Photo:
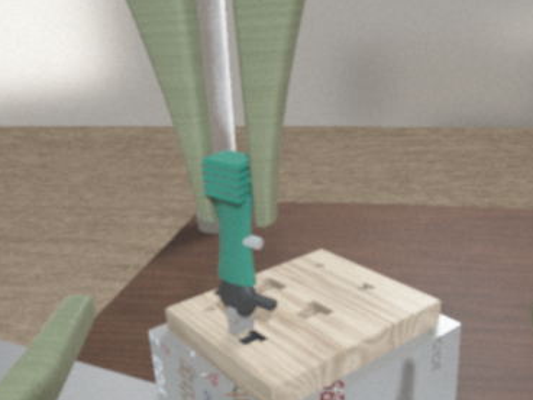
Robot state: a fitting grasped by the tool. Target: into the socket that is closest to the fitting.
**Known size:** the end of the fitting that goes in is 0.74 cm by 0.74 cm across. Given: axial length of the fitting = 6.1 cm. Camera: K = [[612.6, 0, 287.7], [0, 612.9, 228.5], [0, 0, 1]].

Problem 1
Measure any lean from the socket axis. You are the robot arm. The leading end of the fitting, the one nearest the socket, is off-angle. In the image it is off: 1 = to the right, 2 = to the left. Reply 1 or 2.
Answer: 2
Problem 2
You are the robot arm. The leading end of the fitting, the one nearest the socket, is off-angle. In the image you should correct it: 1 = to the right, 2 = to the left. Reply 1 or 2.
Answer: 1
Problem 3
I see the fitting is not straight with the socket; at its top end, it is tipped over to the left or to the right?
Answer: It is tipped to the right.
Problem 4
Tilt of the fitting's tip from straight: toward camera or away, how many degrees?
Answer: Away, 3°
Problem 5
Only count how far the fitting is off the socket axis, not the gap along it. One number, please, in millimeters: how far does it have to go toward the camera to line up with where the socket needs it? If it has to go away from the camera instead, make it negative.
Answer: +5.4 mm
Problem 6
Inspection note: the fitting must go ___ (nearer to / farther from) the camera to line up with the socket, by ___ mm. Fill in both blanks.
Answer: Nearer to, 5.4 mm
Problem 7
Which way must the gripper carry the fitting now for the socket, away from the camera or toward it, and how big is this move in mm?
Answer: Toward the camera, 5.4 mm.
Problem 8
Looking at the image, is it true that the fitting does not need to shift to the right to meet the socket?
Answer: No
